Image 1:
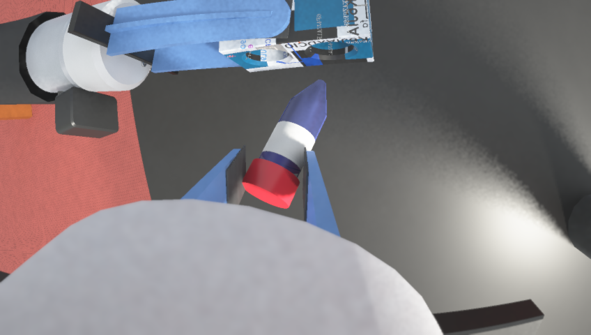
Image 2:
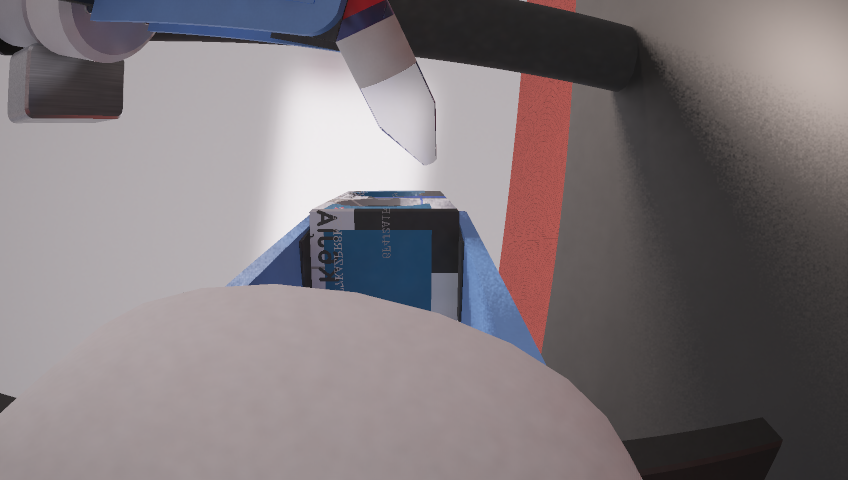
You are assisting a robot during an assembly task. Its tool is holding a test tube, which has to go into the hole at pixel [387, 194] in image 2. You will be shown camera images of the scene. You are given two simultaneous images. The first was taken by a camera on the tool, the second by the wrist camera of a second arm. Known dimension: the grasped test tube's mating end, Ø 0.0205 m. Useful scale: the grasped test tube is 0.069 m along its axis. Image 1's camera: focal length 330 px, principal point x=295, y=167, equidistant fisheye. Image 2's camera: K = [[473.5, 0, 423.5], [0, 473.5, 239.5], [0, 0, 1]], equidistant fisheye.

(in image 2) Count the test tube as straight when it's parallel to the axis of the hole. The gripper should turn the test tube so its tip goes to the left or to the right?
So the tip goes to the left.
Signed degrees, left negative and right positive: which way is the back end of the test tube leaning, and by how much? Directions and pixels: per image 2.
-25°
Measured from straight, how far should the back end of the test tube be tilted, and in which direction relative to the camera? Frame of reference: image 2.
21°, away from the camera
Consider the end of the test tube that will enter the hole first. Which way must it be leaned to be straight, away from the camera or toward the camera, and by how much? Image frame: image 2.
Toward the camera, 21°
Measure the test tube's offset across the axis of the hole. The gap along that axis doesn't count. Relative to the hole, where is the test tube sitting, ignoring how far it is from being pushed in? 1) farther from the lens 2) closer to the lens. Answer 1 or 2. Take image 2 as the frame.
2
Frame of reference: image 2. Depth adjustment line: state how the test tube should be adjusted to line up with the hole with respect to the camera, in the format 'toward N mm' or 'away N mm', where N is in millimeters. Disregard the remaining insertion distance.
away 8.4 mm
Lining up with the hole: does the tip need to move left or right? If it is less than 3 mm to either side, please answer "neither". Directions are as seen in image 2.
left
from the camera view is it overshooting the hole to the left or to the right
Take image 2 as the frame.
to the right
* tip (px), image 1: x=321, y=82
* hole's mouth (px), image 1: x=331, y=51
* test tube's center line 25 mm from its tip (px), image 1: x=302, y=119
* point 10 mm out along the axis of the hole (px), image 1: x=332, y=70
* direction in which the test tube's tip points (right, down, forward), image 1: [0.41, -0.85, 0.32]
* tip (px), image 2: x=429, y=161
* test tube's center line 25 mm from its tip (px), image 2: x=398, y=97
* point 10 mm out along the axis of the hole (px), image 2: x=387, y=166
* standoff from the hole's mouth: 1.18 cm
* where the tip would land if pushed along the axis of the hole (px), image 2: x=429, y=195
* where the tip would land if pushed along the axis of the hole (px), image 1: x=321, y=61
